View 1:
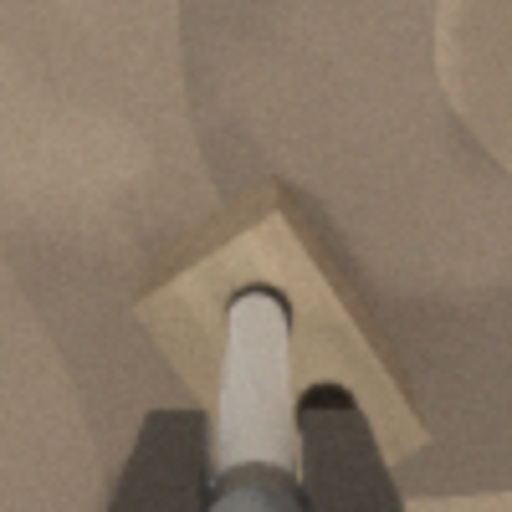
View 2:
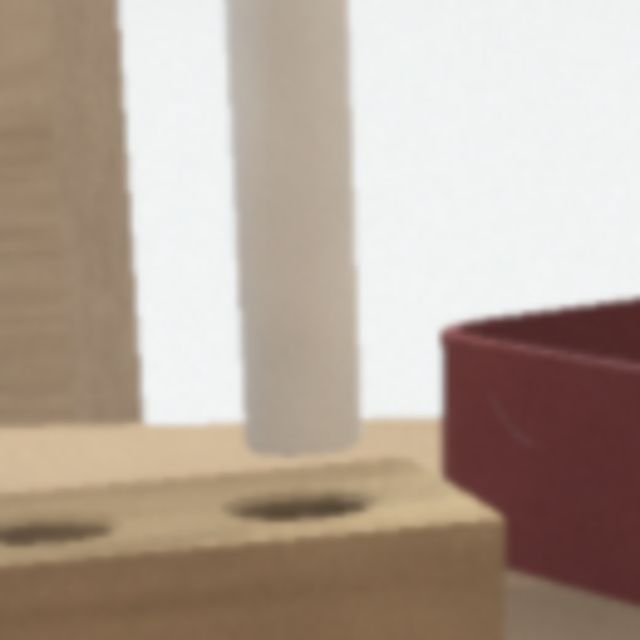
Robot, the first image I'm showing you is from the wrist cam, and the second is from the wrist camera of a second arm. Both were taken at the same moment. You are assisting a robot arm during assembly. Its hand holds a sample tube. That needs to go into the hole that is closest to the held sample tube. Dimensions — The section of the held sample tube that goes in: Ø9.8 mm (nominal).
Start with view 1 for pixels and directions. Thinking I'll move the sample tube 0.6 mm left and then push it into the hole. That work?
No. That move goes the wrong way. Move the sample tube 0.6 mm right. Then guide it straight in.

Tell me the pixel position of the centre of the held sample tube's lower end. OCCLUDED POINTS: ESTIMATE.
[256, 321]

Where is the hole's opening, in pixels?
[259, 316]

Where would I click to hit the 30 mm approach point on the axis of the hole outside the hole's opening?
[260, 364]

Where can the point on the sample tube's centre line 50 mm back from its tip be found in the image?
[256, 412]

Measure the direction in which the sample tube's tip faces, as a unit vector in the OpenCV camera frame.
[0.00, -0.34, 0.94]

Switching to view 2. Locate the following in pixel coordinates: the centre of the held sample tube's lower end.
[303, 446]

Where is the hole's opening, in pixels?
[299, 505]

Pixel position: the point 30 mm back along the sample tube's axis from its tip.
[288, 53]

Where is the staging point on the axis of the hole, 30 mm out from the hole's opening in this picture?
[284, 117]

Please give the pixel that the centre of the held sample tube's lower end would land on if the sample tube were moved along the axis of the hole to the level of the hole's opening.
[306, 503]

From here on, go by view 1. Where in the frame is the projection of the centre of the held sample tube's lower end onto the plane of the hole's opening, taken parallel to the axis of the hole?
[256, 314]
